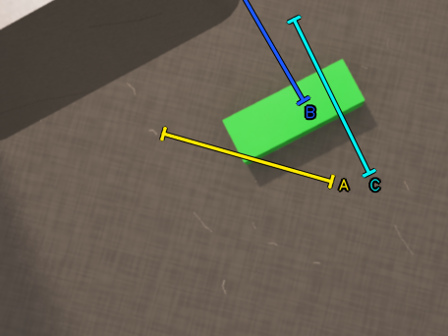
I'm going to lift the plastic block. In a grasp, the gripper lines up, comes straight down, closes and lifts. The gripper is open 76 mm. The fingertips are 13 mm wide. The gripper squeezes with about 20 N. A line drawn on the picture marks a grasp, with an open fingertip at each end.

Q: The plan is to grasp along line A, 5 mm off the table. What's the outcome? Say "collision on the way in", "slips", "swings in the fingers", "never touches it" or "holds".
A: slips
